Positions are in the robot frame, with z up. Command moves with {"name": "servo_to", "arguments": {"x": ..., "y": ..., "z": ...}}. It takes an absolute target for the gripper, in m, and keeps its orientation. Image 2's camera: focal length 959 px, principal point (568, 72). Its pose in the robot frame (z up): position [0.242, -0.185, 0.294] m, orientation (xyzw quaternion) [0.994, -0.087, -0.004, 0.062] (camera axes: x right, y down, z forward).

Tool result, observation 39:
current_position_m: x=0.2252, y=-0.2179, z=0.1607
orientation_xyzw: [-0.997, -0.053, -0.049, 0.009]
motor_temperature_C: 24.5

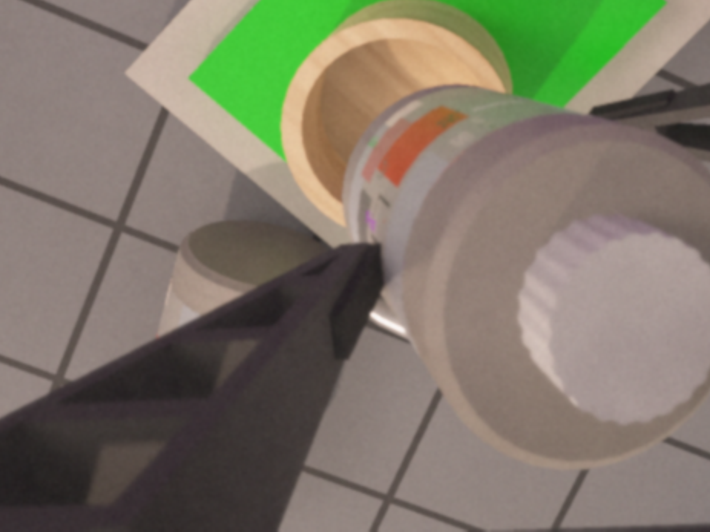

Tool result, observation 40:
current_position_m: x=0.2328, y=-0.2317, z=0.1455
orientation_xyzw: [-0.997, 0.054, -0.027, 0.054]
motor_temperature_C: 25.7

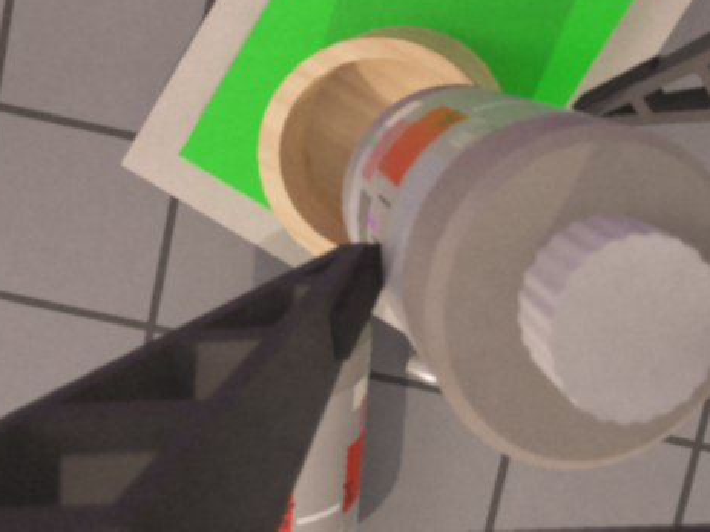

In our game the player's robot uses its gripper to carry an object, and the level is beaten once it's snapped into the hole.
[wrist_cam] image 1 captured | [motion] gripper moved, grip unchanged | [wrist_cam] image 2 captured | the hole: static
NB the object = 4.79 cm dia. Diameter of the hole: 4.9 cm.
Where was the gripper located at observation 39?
x=0.2252, y=-0.2179, z=0.1607
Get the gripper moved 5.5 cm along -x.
{"name": "servo_to", "arguments": {"x": 0.1778, "y": -0.2317, "z": 0.1455}}
